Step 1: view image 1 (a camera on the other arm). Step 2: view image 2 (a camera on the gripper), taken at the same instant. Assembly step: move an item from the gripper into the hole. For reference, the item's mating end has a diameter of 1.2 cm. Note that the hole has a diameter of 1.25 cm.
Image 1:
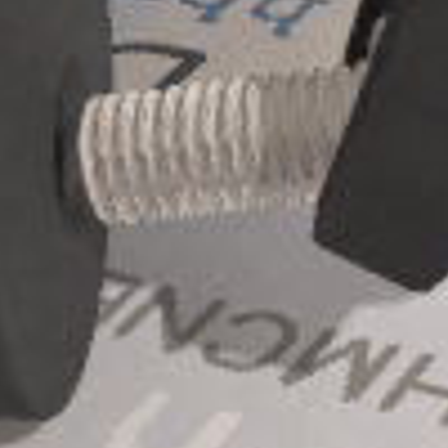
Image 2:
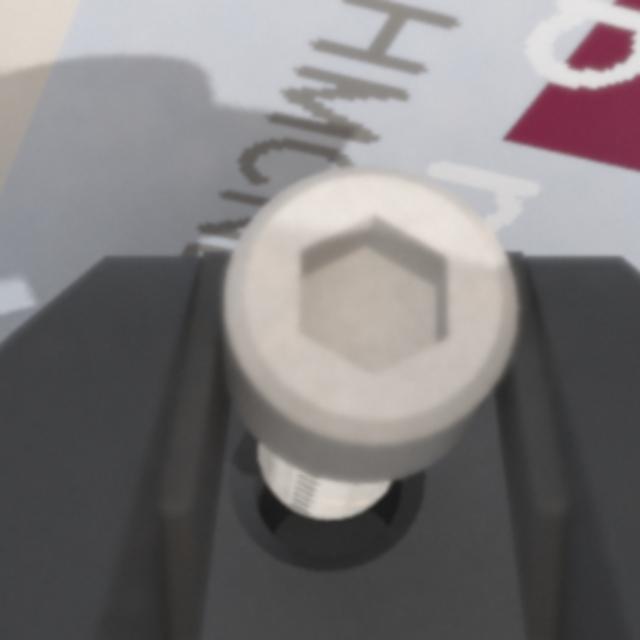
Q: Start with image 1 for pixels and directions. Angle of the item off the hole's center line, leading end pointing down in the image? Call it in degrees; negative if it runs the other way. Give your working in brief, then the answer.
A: Leading end at [100, 160]
20 mm back along its center line: [316, 135]
If it were straight, that would be at [325, 160]
The difference has a component of 25.4 px up in the image
At about 11.58 px/mm, that's 25.4 / 11.58 = 2.2 mm
Its rear end leans asin(2.2 / 20) = 6° that way, so its leading end points down in the image
Answer: 6
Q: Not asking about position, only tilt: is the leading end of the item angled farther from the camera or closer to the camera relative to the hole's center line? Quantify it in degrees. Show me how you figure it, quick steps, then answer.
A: If it were straight, the item would be seen about 79° from end-on
It's seen about 69° from end-on
Its rear end leans 79 - 69 = 10° closer to the camera, so its leading end points farther from the camera
Answer: 10 degrees farther
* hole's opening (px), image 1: [73, 147]
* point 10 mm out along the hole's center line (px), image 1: [184, 147]
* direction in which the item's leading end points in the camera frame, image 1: [-0.90, 0.12, 0.42]
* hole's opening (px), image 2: [327, 477]
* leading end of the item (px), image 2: [327, 451]
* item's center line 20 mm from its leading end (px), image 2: [348, 380]
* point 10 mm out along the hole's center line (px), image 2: [324, 424]
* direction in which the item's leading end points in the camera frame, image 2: [-0.09, 0.42, 0.90]
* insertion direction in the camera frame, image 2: [0.01, 0.58, 0.81]
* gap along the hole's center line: 2.3 mm
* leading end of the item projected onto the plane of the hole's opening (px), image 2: [328, 462]
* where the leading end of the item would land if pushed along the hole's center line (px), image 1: [74, 160]
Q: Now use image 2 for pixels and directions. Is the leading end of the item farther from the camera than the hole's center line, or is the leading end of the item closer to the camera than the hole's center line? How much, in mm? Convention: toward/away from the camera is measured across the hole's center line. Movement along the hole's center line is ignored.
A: 1.3 mm farther
